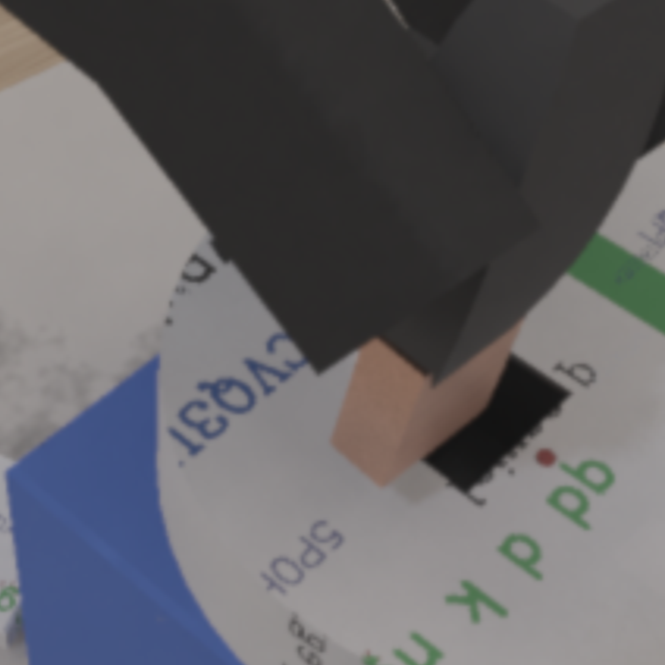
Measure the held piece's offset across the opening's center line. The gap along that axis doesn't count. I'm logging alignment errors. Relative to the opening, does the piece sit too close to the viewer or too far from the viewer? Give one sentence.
It sits too close to the viewer.
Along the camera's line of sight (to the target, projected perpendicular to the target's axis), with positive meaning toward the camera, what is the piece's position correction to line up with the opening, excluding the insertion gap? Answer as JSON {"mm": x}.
{"mm": -10}
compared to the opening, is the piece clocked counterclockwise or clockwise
clockwise
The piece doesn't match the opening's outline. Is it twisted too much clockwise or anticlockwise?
clockwise
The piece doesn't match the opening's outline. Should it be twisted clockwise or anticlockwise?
anticlockwise
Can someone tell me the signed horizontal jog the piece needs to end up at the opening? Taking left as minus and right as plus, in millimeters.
+7 mm
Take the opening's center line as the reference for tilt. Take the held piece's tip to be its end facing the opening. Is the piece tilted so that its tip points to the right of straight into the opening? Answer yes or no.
no
